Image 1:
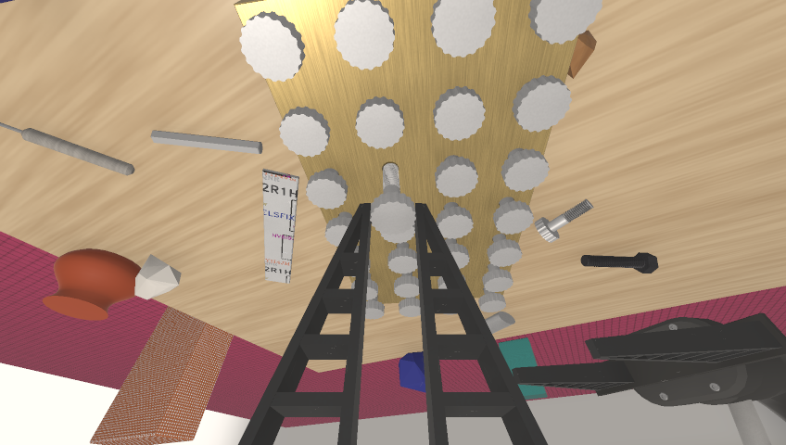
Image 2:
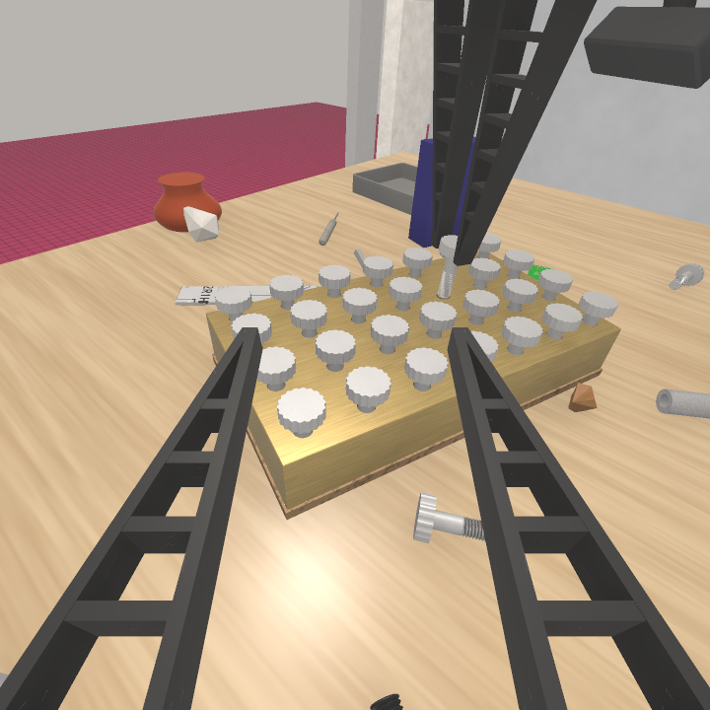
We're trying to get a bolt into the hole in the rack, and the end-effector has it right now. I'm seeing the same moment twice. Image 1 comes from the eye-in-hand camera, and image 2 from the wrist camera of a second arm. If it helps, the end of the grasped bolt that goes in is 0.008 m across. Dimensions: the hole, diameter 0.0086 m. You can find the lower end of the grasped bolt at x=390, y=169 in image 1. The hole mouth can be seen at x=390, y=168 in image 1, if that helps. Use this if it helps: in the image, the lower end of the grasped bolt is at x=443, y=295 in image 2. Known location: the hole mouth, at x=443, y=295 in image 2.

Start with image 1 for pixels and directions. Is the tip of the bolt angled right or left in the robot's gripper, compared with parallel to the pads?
Left
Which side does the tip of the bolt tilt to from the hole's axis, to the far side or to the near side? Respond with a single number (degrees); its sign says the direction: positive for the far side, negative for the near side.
2
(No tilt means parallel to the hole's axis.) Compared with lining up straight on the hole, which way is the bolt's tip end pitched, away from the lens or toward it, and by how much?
Away from the lens, 2°
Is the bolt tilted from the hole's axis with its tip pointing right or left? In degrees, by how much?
Left, 2 degrees
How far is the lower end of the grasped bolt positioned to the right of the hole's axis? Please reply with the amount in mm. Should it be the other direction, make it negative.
0.0
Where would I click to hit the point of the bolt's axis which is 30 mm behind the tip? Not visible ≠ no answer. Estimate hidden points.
x=392, y=209
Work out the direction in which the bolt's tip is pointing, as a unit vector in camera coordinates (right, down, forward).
[-0.04, -0.70, 0.71]
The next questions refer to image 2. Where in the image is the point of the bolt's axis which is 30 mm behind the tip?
x=454, y=251
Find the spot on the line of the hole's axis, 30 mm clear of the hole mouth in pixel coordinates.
x=452, y=251
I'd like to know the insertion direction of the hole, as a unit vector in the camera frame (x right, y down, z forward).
[-0.04, 0.78, 0.63]
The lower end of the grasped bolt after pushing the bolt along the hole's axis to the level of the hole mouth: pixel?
x=443, y=295
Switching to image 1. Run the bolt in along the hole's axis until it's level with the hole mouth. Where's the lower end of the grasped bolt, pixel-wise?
x=390, y=168
